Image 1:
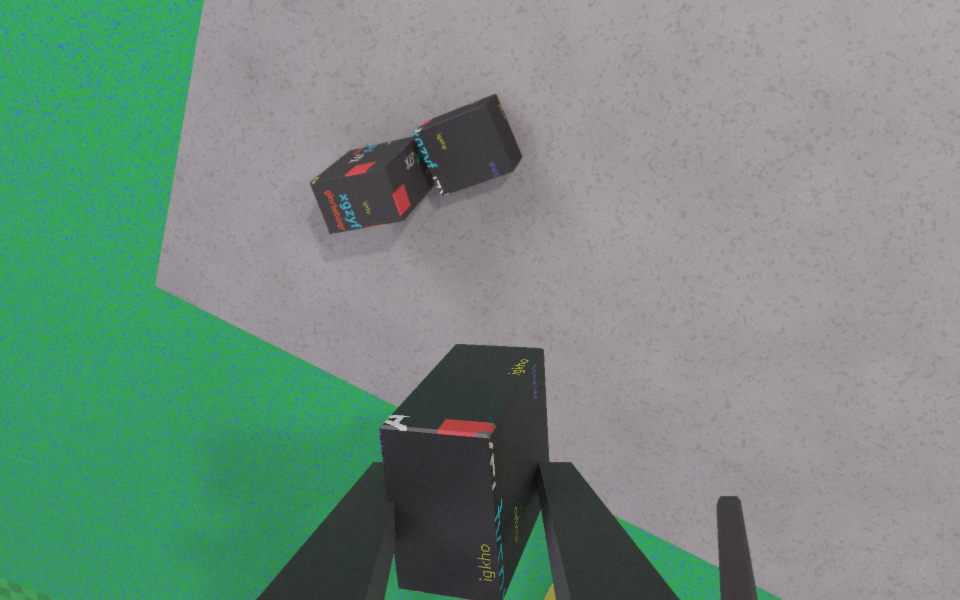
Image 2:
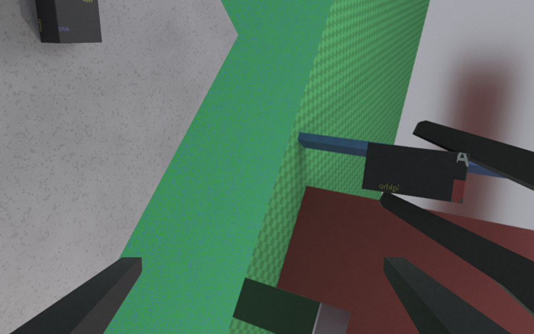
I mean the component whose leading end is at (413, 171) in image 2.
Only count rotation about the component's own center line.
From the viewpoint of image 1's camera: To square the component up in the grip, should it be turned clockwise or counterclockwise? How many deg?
counterclockwise, 18 deg
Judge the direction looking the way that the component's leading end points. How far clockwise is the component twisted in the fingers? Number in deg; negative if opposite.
+18
